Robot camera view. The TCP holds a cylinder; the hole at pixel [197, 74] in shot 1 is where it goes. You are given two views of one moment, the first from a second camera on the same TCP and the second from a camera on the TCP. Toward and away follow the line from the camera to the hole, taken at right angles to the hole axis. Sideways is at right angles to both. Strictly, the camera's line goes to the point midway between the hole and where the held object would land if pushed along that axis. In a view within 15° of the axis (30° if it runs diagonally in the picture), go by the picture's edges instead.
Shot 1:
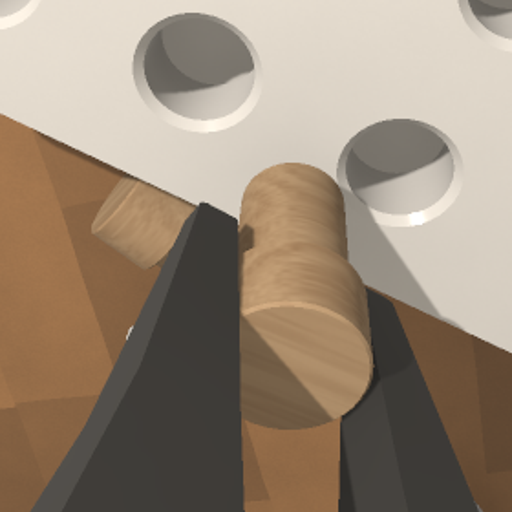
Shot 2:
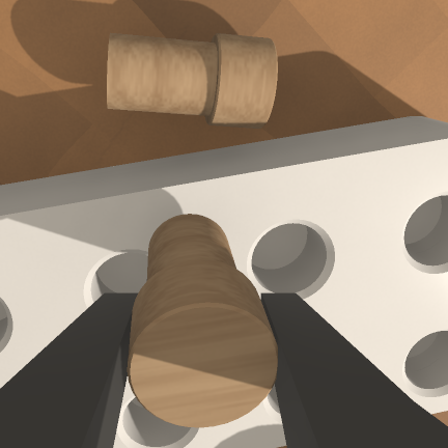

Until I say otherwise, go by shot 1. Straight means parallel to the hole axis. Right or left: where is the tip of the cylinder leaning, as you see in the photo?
left

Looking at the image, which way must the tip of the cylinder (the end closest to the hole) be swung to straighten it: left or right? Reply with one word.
right

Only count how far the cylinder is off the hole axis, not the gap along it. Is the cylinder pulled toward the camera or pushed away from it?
pushed

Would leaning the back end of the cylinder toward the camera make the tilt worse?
Yes

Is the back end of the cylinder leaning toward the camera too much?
Yes

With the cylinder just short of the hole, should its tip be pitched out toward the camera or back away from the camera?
Out toward the camera

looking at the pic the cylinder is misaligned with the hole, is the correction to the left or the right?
to the left
